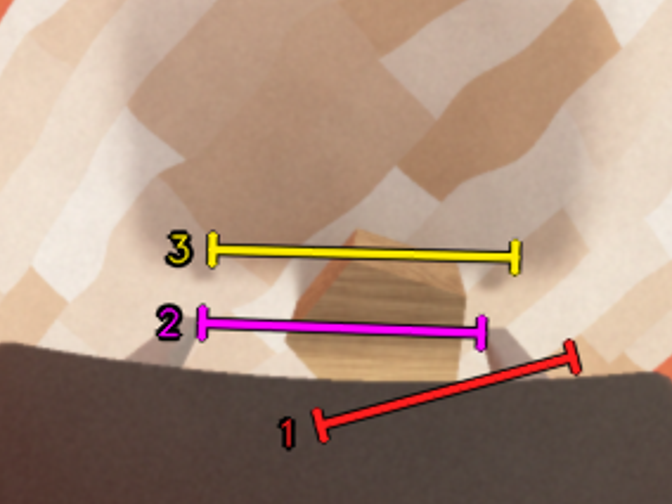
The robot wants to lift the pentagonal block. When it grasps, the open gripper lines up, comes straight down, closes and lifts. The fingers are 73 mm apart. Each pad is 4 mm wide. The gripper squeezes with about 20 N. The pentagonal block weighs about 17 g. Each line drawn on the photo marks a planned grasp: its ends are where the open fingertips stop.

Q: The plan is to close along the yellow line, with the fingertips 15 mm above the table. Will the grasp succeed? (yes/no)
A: no
